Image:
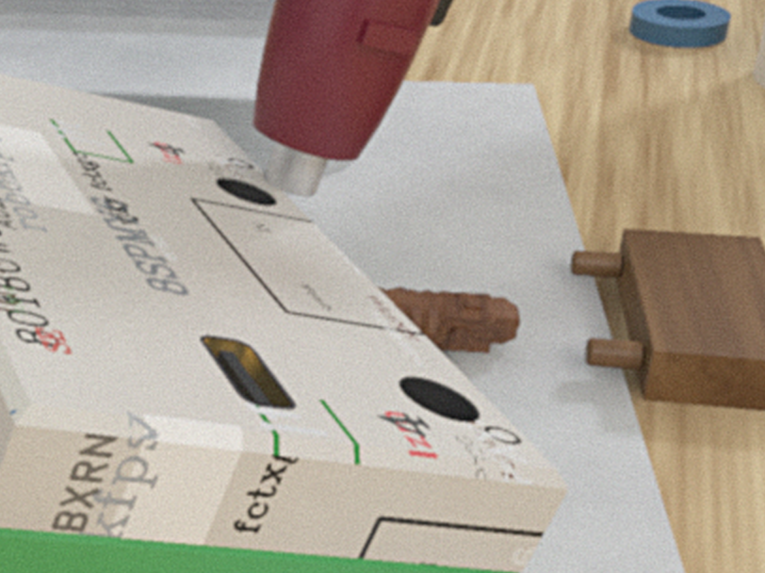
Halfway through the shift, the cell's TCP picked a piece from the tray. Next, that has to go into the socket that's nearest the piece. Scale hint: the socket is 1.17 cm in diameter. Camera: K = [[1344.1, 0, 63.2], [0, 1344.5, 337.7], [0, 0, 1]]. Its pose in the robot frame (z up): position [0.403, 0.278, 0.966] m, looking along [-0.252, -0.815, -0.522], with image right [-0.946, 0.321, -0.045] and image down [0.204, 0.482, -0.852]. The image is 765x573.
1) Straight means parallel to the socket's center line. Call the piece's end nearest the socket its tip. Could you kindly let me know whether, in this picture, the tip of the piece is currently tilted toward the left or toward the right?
The tip is tilted toward the right.
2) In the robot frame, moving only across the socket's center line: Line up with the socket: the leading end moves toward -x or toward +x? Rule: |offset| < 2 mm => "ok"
+x
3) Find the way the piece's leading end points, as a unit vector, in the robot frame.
[0.31, -0.01, -0.95]
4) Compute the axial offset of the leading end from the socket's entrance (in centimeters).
0.03
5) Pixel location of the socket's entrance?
(246, 191)
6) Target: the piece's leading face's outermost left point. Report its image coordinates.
(264, 177)
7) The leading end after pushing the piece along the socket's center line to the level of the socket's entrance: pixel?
(288, 187)
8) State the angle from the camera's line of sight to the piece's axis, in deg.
74
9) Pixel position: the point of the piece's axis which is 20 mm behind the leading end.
(323, 90)
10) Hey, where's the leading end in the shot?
(289, 185)
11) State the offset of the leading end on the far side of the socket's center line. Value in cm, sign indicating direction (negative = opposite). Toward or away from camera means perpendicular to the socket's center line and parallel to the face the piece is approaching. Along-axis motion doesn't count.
1.35
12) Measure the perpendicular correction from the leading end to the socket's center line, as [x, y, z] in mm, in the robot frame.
[12.8, 7.2, 4.6]
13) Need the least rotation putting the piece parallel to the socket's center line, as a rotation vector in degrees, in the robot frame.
[-1, -2, 0]
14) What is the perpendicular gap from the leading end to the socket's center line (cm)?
1.54
